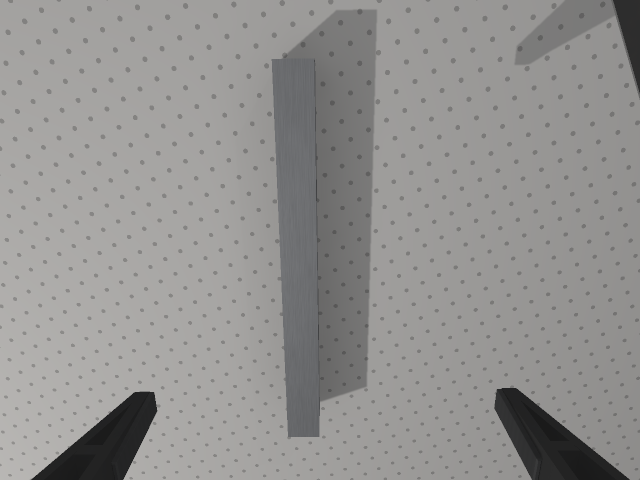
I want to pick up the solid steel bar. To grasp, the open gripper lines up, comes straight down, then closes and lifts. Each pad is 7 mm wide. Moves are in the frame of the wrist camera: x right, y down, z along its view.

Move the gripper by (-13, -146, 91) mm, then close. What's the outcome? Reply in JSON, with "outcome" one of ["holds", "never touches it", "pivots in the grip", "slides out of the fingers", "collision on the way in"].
{"outcome": "never touches it"}

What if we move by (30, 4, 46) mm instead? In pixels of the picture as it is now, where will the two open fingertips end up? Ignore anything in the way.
(274, 369) and (526, 366)

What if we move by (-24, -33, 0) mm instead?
(74, 287) and (412, 283)

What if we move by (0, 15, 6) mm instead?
(164, 442) and (488, 439)

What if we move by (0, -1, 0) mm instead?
(156, 396) and (495, 393)
